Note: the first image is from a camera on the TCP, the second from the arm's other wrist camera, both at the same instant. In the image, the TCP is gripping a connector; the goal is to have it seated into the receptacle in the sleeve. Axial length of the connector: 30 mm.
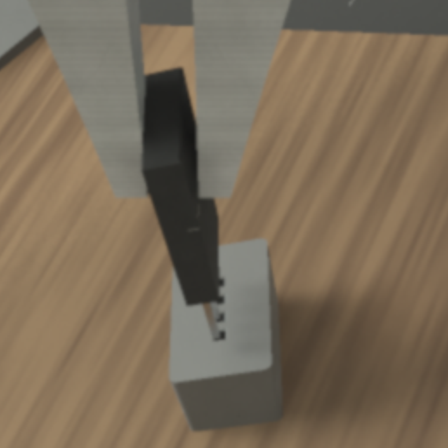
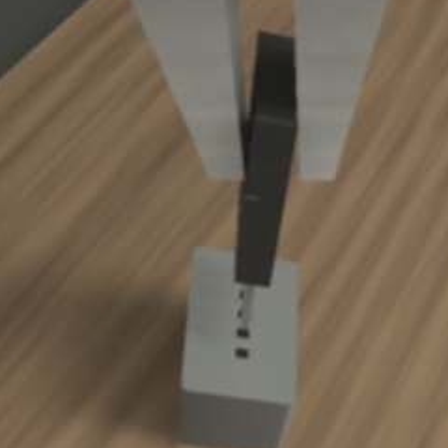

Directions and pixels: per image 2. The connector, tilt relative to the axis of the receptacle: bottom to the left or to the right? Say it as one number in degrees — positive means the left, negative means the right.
-1
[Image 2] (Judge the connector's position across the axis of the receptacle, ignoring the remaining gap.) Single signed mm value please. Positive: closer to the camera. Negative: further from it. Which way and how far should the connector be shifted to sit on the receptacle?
2.2
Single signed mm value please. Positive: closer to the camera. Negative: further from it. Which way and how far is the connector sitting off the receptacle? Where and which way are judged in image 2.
-2.2
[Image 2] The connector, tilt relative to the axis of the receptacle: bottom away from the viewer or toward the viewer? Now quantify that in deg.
toward, 2°
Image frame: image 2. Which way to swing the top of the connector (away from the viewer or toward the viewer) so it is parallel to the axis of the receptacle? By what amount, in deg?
toward, 2°
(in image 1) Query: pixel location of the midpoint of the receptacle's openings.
(219, 307)
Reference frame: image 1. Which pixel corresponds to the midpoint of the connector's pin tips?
(216, 306)
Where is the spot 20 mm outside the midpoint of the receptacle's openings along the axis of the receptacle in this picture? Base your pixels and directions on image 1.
(186, 192)
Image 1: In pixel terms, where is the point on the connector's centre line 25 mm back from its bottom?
(173, 154)
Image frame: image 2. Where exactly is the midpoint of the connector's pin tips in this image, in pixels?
(245, 296)
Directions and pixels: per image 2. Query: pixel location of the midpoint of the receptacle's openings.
(243, 322)
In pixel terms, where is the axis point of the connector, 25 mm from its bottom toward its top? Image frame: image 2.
(271, 120)
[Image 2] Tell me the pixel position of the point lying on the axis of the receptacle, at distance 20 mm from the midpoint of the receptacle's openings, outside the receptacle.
(263, 200)
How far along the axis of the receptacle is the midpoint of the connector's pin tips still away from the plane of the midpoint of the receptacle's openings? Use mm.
2.6 mm
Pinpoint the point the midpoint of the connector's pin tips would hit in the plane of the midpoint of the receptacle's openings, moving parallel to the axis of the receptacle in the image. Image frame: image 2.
(243, 310)
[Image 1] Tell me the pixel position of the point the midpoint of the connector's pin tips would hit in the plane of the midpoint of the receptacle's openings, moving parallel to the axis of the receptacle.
(219, 319)
